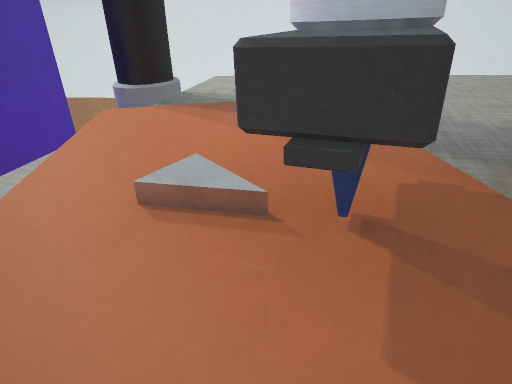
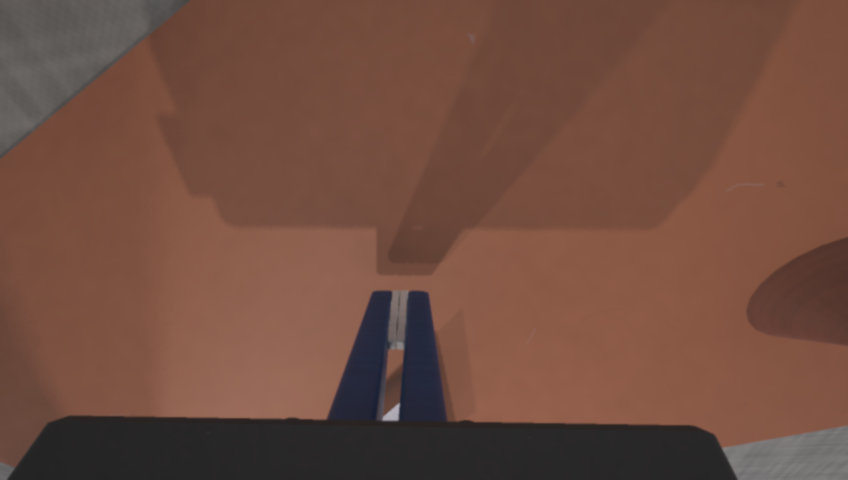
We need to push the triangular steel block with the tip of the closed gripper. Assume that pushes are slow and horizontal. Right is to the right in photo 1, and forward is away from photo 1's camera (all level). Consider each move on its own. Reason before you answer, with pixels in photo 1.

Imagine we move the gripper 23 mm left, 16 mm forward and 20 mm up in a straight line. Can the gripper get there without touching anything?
Path of the gripper's tip: [345, 208] to [294, 160]
Height above the table: 6 mm to 26 mm
Nothing is in the way.
Answer: Yes

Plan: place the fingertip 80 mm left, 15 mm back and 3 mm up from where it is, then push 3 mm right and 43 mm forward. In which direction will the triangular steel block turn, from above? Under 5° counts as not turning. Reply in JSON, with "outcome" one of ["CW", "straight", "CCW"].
Center of mass: [198, 184]
Path: [173, 225] to [195, 184]
Looking along the push, its line passes 1 mm left of the center of mass.
That leaves almost no lever to turn it.
Answer: {"outcome": "straight"}

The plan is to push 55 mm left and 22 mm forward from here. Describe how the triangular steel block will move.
Center of mass: [198, 184]
Path: [345, 208] to [234, 192]
The line of the push goes through the center of mass.
The fingertip meets that side 59° from head-on, so it slides along it, and the force ends up left of the center of mass.
That turns it clockwise.
Answer: It slides, and turns clockwise by about 20° (seen from above).

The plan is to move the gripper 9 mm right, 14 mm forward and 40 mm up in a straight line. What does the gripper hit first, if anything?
Path of the gripper's tip: [345, 208] to [364, 118]
Height above the table: 6 mm to 46 mm
Nothing is in the way.
Answer: Nothing

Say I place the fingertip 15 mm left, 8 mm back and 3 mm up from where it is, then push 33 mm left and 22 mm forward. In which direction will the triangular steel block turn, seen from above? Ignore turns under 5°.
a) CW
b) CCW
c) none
Center of mass: [198, 184]
Path: [317, 213] to [245, 194]
Looking along the push, its line passes 1 mm right of the center of mass.
That leaves almost no lever to turn it.
Answer: c
